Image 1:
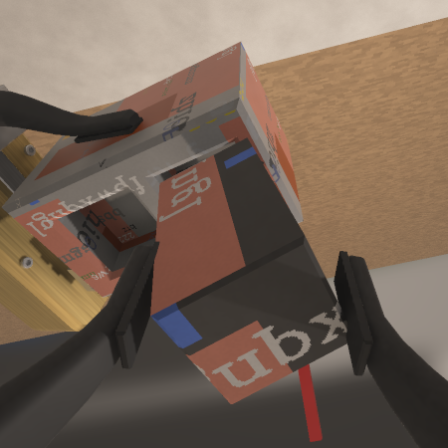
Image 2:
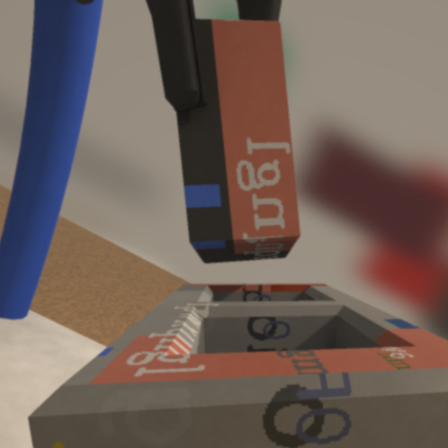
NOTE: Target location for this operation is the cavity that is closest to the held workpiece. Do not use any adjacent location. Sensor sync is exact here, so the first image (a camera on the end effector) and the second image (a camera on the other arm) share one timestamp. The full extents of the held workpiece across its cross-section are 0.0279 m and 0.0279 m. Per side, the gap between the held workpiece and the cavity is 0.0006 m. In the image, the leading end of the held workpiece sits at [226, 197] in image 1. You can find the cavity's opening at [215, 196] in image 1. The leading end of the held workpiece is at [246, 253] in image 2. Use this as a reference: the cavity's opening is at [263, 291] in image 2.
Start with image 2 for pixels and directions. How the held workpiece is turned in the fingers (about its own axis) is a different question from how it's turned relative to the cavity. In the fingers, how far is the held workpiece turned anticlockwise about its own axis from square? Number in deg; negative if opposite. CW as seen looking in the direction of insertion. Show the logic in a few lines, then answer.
Across its tip, its midline runs from [200, 256] to [290, 250]
Square in the fingers, that would run from [208, 259] to [287, 246]
So it's rolled about 29° anticlockwise
Answer: 29

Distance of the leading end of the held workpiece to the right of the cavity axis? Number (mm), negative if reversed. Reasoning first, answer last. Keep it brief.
Tip at [246, 253], cavity at [263, 291]
Gap along the axis ≈ 10.4 mm
Pushed straight in, it lands at [246, 288]
Its miss has a component of 16.7 px to the left
Scale that way ≈ 3.47 px/mm
Offset = 16.7 / 3.47 = 4.8 mm
Answer: -4.8

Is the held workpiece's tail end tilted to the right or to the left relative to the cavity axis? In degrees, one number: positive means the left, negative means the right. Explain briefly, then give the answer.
Tip at [246, 253]
50 mm back along its center line: [229, 80]
If it were straight, that would be at [243, 56]
The difference has a component of 16.7 px to the left
At about 3.71 px/mm, that's 16.7 / 3.71 = 4.5 mm
Its tail end leans asin(4.5 / 50) = 5° that way, so its tip points to the right
Answer: 5

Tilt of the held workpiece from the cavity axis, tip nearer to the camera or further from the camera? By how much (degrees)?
nearer, 12°

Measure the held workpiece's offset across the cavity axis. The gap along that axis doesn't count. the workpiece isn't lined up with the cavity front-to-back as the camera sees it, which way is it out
back, away from the camera

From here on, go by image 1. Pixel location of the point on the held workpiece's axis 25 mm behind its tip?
[238, 240]

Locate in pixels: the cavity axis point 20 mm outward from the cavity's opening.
[211, 235]

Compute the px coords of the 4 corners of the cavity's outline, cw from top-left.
[153, 179], [234, 144], [272, 212], [199, 240]

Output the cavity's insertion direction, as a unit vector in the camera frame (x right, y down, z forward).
[-0.07, -0.60, 0.80]

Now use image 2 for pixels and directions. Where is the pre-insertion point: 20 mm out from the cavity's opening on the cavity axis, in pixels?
[263, 217]

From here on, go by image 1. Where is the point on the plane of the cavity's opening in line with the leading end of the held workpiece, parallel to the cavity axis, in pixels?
[227, 179]

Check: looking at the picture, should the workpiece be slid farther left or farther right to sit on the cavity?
Farther left
